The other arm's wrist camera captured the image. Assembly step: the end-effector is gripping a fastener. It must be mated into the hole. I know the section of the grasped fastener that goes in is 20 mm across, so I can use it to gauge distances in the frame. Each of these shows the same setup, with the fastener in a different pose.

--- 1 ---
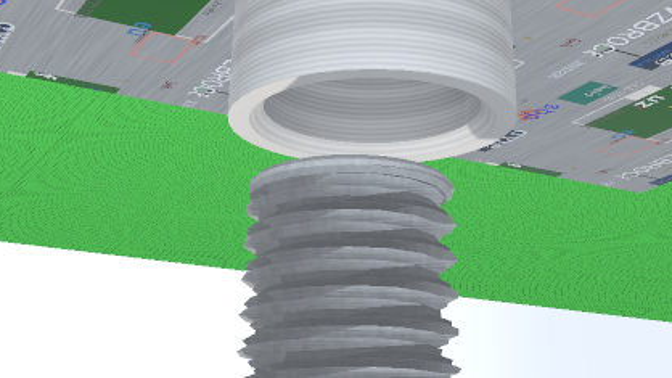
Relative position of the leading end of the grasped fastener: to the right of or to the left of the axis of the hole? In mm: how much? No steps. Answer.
Left, 2.1 mm
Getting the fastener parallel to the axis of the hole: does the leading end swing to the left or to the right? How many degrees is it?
0 degrees
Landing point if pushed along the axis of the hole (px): (351, 124)

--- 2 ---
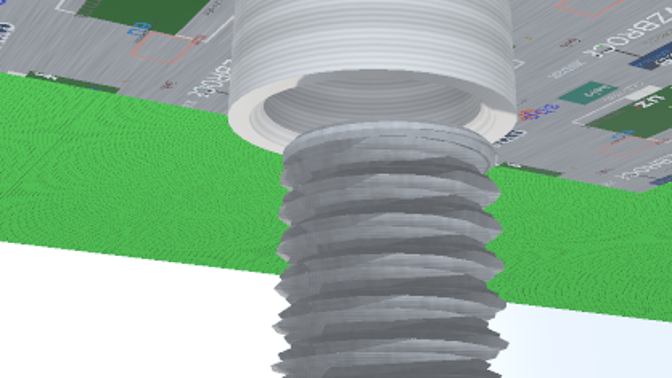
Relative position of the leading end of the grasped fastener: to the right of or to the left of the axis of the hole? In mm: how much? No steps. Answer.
Right, 1.5 mm
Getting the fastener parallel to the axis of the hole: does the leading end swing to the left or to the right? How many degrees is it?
0 degrees
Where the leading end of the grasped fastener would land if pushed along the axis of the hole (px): (389, 101)

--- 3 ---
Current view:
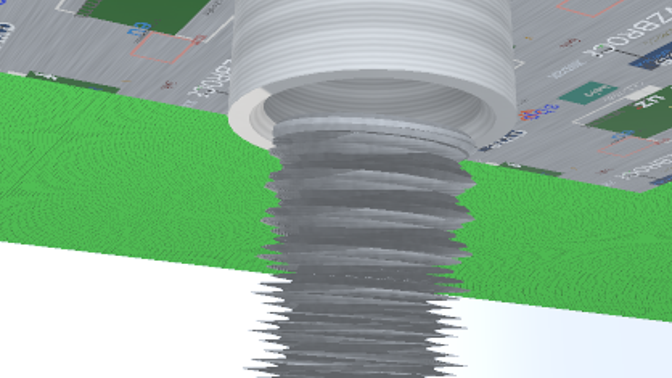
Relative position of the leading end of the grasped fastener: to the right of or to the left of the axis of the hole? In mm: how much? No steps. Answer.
Right, 0.2 mm
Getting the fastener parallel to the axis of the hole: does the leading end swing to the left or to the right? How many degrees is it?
Left, 5 degrees
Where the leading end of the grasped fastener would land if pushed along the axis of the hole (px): (374, 115)
